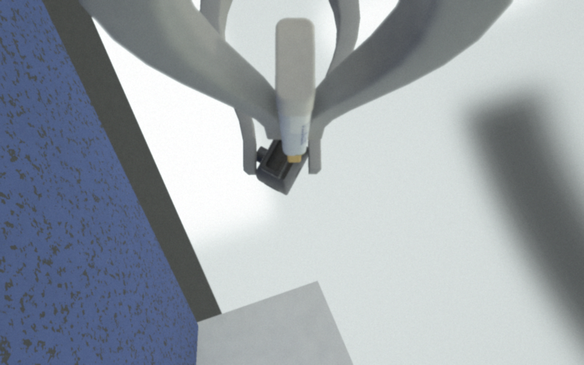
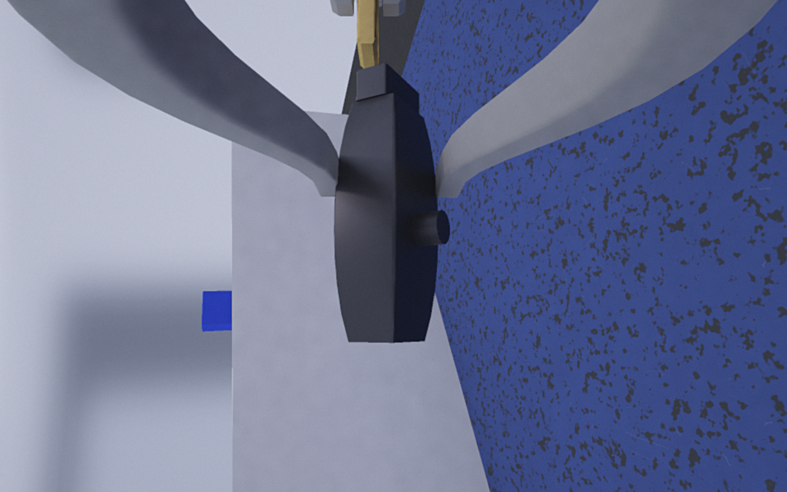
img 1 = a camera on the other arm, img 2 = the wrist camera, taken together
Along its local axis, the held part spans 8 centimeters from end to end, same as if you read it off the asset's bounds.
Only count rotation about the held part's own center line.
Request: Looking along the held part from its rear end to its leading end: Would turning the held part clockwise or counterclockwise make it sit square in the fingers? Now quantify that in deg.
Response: clockwise, 29°

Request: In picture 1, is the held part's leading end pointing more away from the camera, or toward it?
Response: toward

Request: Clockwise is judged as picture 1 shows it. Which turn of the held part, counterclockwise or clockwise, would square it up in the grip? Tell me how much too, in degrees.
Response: counterclockwise, 29°

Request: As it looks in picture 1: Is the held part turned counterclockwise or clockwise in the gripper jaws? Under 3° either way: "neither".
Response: clockwise
